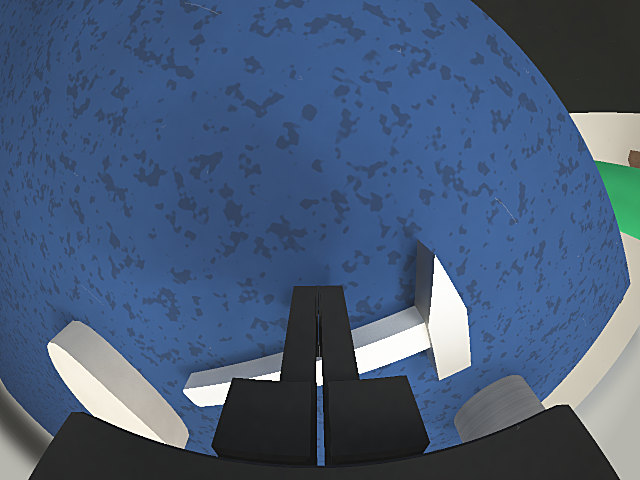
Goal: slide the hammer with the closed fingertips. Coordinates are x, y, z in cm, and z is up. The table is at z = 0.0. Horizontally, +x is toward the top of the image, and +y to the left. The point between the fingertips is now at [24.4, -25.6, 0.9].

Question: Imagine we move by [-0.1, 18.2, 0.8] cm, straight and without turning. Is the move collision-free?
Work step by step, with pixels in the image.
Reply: Path of the gripper's tip: [318, 305] to [51, 289]
Height above the table: 0.9 cm to 1.7 cm
Nothing is in the way.
Answer: Yes.

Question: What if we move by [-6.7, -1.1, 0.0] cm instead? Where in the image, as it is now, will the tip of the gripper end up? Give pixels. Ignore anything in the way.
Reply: [336, 395]

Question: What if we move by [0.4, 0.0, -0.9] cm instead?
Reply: [318, 289]
